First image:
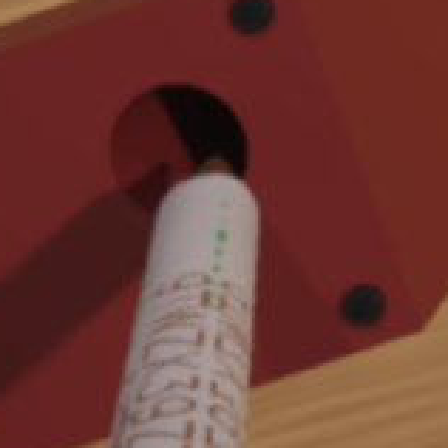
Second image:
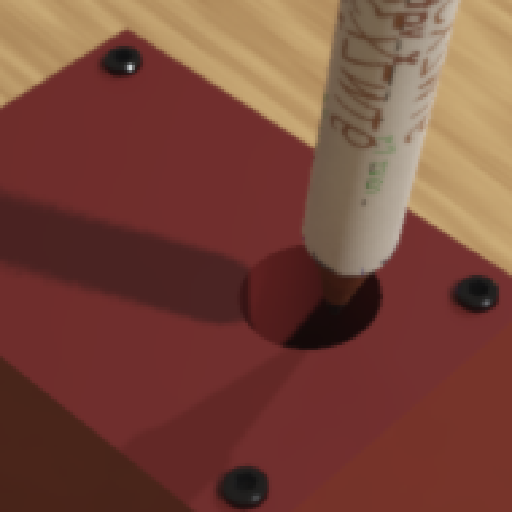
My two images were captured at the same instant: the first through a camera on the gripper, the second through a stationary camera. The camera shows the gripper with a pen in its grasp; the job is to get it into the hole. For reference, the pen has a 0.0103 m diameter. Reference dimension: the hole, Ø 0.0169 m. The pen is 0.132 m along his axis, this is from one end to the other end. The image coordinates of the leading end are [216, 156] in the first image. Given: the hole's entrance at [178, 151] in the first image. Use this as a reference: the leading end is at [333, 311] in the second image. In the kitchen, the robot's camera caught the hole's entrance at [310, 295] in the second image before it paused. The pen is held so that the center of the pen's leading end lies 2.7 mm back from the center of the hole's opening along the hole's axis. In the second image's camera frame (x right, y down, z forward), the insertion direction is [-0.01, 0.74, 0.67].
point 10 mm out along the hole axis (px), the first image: [142, 177]
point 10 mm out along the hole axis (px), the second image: [308, 236]
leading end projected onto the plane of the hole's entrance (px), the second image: [334, 326]
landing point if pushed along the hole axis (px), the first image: [225, 149]
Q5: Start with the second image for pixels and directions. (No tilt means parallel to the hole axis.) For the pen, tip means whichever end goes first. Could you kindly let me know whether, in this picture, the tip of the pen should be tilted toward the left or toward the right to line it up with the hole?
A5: The tip should be tilted toward the right.
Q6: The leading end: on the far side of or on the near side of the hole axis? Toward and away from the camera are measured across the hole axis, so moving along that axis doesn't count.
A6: near side
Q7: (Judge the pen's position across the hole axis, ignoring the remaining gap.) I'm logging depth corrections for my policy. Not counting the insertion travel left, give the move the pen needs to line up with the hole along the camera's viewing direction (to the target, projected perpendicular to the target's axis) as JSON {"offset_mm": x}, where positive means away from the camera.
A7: {"offset_mm": 5}
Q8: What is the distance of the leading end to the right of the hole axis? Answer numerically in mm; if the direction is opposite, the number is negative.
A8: +3
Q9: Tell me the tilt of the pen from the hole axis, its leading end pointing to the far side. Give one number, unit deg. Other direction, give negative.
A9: +18
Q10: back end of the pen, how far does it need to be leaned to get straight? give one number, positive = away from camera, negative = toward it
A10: +18°
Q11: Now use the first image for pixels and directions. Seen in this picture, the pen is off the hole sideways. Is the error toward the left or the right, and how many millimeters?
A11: Toward the right, 6 mm
